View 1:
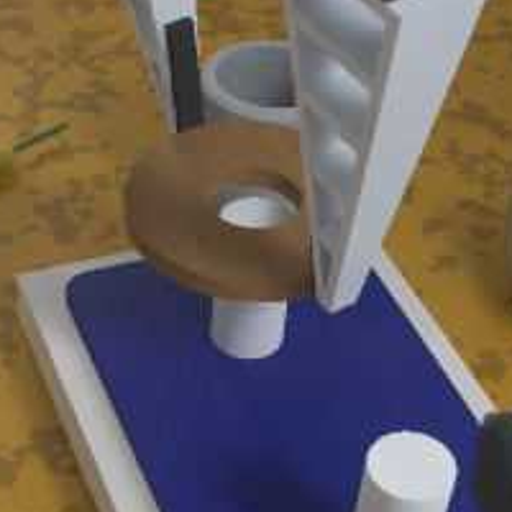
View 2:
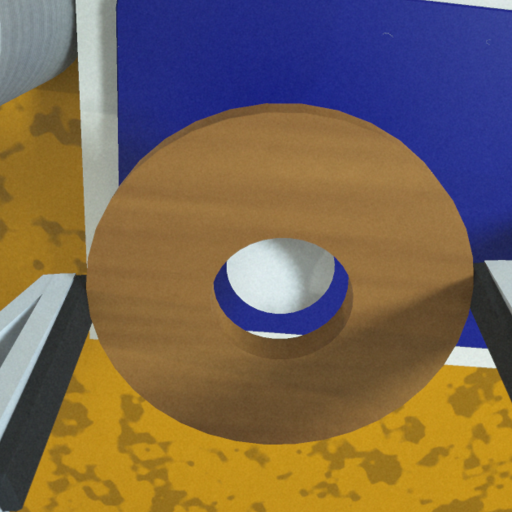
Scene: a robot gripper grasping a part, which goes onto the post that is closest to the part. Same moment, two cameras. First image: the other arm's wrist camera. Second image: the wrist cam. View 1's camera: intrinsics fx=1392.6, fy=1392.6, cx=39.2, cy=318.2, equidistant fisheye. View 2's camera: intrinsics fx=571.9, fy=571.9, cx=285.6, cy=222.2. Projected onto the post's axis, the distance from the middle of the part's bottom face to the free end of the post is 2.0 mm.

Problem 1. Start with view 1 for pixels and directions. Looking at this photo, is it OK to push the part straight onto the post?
Yes. It's lined up and straight, so slide it straight on.
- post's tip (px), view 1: (257, 221)
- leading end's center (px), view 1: (252, 215)
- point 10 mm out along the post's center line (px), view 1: (261, 184)
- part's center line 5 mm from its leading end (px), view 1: (253, 197)
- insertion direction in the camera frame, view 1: [0.03, 0.73, 0.68]
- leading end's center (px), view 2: (281, 283)
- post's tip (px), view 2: (280, 268)
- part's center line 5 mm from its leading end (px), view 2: (282, 301)
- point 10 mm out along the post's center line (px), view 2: (281, 302)
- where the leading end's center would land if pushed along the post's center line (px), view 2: (280, 276)
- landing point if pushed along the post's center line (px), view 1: (251, 223)

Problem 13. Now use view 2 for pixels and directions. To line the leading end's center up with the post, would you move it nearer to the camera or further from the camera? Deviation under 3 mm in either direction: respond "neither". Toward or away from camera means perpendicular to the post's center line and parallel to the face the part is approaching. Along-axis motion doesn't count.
neither
